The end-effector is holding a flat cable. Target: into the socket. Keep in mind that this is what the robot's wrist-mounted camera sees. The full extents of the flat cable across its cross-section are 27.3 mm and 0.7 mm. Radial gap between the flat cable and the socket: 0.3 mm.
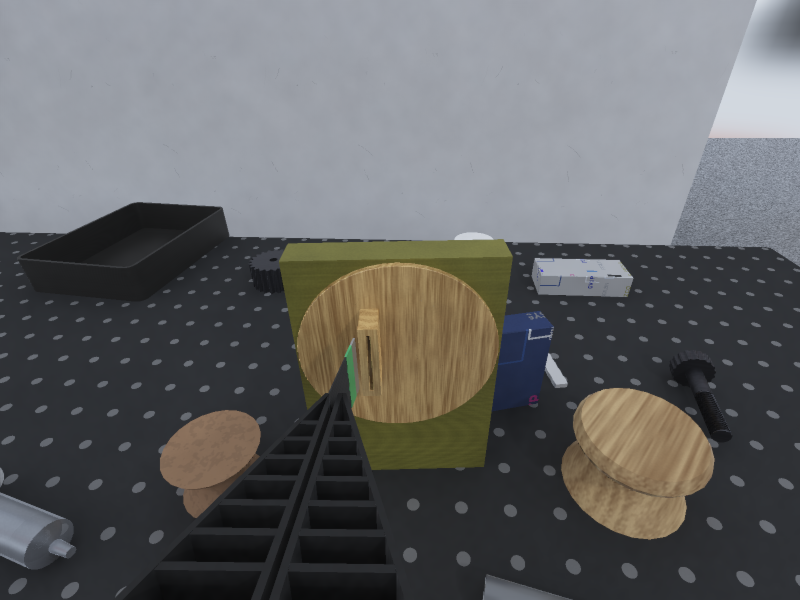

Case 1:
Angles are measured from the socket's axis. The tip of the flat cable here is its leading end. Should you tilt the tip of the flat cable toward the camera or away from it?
away

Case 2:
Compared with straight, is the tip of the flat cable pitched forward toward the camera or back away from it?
The tip is pitched forward toward the camera.

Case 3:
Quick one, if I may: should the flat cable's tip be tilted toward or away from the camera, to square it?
Away

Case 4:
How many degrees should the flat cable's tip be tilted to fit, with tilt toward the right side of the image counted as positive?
-12.3°

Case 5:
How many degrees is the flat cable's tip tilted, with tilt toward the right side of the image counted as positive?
12.3°

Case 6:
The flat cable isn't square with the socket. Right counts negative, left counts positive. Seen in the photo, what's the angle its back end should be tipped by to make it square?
-12.3°

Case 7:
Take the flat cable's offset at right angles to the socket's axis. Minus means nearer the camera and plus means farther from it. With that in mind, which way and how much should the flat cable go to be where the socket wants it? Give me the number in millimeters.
+1 mm

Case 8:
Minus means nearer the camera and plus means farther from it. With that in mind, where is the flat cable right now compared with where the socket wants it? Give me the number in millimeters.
-1 mm

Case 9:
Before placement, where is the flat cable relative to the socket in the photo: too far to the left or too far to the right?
It's too far to the left.

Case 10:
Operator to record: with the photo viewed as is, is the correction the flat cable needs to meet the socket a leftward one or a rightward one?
Rightward

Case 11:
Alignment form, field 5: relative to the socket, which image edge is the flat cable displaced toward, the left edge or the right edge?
Left edge
